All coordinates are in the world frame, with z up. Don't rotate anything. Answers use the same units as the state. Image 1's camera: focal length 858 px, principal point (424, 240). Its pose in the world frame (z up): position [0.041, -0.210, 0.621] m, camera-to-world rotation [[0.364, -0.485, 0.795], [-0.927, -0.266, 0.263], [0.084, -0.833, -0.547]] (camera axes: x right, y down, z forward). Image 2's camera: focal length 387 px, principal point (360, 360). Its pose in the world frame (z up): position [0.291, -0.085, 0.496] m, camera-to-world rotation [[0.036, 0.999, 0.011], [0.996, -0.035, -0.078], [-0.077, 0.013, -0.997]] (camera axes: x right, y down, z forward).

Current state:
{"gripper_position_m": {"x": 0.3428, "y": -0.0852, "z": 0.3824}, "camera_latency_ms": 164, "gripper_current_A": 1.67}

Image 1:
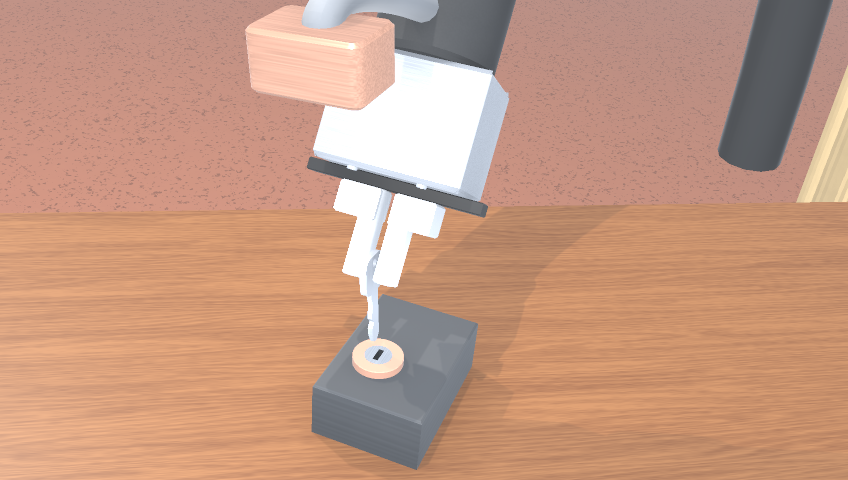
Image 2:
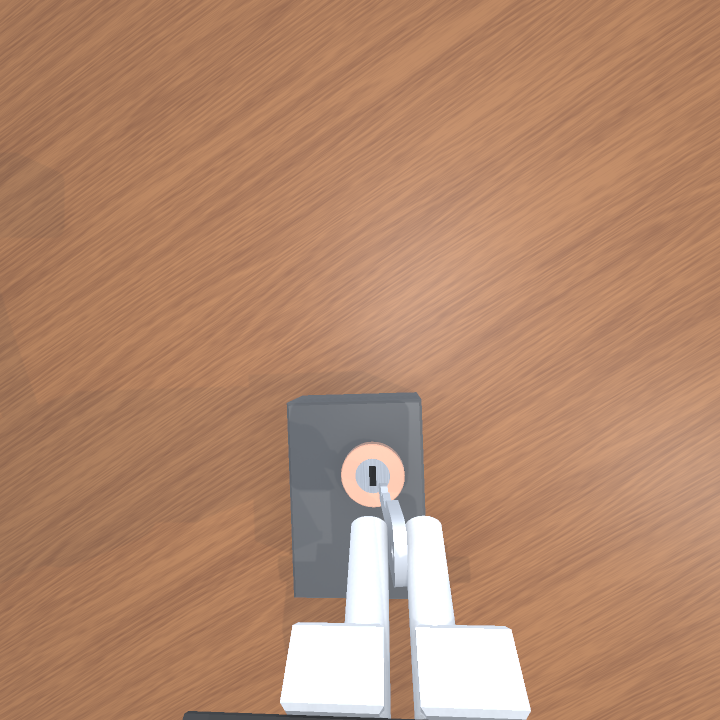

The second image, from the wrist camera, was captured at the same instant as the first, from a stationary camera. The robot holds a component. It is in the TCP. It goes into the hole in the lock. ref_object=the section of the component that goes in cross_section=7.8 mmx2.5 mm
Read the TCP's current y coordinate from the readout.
-0.0852 m
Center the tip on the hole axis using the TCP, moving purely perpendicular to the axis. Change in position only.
{"x": -0.0018, "y": -0.0038, "z": 0.0000}
